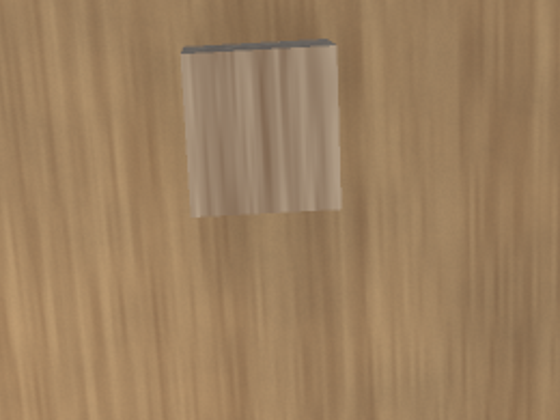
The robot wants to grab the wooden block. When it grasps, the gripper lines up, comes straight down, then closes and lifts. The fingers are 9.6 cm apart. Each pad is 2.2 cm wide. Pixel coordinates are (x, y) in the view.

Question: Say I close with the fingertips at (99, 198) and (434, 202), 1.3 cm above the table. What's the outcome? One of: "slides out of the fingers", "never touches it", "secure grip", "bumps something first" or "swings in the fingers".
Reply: secure grip
